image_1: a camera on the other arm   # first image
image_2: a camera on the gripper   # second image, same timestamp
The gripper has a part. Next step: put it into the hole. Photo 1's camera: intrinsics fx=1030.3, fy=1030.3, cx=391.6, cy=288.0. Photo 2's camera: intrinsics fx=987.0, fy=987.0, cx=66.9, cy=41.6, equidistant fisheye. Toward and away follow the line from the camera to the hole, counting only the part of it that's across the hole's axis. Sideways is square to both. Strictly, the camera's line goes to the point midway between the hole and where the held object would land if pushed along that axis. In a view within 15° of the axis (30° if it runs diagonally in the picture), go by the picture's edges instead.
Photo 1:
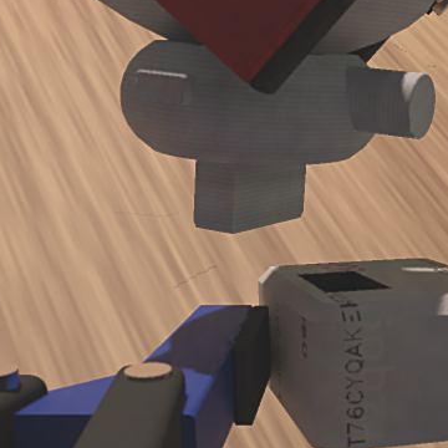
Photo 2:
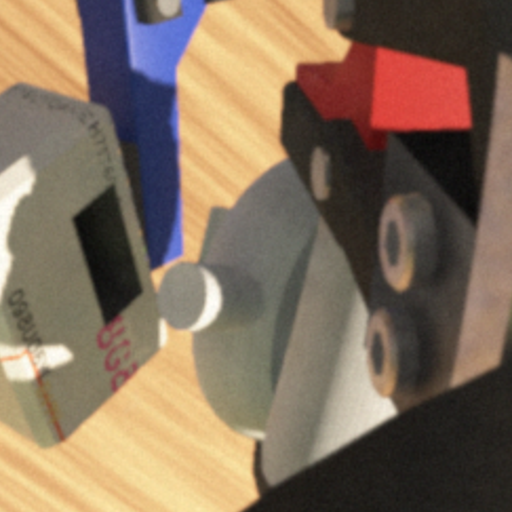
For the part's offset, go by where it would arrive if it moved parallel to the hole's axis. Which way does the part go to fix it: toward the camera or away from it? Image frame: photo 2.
Toward the camera, 11.6 mm.

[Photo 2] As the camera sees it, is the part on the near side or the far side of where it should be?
the far side

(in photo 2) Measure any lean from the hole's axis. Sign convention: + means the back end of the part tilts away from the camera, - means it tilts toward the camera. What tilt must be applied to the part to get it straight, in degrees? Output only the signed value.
+9.0

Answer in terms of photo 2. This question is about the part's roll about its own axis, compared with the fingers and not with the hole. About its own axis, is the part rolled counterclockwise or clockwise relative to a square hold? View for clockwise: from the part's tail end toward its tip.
Clockwise

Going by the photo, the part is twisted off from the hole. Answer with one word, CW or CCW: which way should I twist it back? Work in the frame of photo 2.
CCW

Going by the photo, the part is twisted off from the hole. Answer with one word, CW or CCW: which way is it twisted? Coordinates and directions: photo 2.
CW

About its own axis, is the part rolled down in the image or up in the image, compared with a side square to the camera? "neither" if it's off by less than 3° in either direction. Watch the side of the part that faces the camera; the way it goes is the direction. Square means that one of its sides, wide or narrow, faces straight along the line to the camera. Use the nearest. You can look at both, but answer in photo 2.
Down

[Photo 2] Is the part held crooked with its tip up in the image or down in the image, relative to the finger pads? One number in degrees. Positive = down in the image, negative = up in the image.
6.0

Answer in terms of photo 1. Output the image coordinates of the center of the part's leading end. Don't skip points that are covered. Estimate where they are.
(250, 222)

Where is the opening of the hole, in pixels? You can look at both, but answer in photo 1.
(341, 281)

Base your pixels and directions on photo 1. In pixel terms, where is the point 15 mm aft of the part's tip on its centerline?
(257, 104)

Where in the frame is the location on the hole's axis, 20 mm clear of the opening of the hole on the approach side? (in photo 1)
(335, 120)

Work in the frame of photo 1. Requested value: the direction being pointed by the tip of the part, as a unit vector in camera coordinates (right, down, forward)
[-0.09, 0.97, 0.24]

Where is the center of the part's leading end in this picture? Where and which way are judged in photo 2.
(209, 267)

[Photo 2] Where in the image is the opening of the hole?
(109, 257)

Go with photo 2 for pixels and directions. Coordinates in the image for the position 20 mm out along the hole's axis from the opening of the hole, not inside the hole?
(231, 309)

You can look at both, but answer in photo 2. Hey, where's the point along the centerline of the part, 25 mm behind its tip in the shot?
(356, 319)

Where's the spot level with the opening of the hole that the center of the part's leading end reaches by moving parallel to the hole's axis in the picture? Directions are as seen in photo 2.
(167, 250)

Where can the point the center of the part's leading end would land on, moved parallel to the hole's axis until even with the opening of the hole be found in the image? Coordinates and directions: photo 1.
(253, 279)

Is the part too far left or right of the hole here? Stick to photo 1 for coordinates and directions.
left
